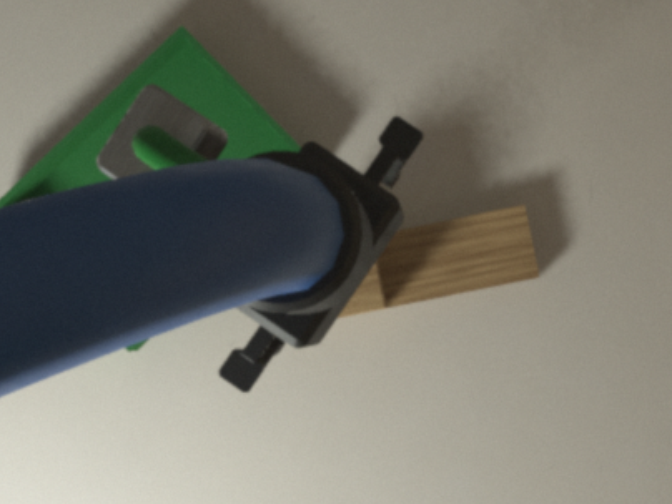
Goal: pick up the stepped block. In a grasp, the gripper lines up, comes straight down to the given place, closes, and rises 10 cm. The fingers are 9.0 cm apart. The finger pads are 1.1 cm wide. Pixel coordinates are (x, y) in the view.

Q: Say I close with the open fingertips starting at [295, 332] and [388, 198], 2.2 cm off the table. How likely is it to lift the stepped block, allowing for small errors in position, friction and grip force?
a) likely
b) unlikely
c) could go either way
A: c
